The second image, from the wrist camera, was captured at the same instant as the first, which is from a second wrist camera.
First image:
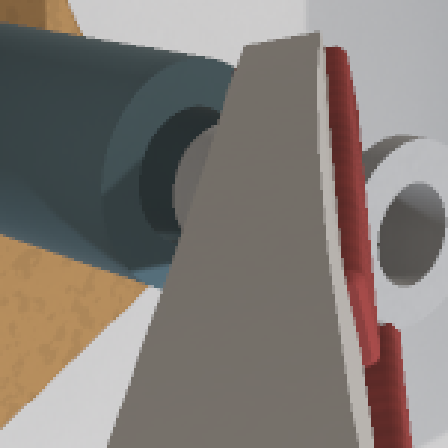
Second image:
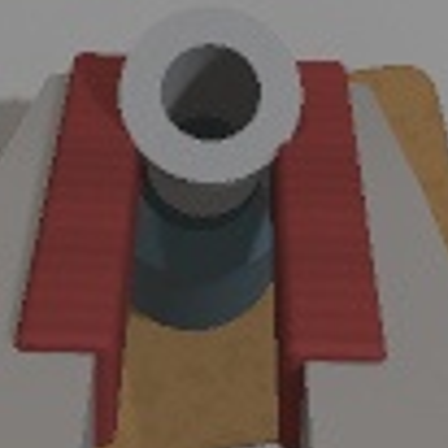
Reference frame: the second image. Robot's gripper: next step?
It's lined up and straight, so push it straight in.
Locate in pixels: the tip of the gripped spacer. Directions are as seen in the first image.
[221, 186]
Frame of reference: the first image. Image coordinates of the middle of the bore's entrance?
[192, 175]
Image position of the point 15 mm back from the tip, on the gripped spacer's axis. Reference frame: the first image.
[362, 222]
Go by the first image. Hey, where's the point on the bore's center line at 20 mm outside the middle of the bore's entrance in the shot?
[379, 222]
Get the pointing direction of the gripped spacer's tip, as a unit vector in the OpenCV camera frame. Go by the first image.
[-0.78, -0.17, 0.61]
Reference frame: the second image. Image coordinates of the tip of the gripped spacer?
[204, 157]
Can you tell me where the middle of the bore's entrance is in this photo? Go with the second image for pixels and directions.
[198, 167]
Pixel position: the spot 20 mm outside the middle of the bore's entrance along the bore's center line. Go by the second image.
[204, 104]
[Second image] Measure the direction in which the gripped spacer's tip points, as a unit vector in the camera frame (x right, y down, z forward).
[-0.03, 0.43, 0.90]
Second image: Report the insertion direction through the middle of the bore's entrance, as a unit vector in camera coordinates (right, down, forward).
[-0.03, 0.43, 0.90]
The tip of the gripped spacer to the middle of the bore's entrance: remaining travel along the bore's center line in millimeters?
3.1 mm
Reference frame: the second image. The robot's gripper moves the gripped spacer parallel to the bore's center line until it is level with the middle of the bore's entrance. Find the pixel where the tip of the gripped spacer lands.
[203, 166]
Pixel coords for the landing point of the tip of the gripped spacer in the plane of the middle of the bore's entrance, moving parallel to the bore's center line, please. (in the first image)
[194, 179]
